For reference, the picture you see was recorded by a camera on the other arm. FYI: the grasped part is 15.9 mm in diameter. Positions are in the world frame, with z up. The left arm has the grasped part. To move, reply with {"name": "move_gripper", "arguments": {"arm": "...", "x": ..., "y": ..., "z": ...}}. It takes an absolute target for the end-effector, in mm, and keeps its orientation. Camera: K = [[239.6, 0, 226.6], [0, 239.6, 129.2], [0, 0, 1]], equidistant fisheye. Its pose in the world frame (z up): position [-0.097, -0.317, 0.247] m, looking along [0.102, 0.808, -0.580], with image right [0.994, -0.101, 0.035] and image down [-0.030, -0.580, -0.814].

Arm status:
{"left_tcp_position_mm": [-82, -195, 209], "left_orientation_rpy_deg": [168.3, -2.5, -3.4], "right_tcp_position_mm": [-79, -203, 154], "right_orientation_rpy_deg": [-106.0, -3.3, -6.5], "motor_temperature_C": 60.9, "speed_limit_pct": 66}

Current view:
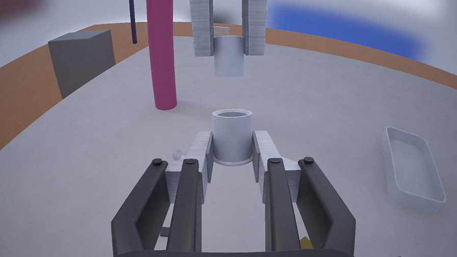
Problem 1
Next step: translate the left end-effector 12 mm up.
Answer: {"name": "move_gripper", "arguments": {"arm": "left", "x": -82, "y": -195, "z": 221}}
